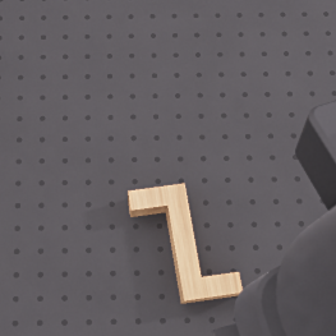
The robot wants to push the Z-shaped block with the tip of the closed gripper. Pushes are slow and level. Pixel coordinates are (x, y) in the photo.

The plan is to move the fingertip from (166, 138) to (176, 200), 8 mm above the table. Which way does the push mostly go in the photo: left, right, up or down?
down

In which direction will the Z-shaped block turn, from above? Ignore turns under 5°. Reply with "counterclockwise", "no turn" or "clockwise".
no turn
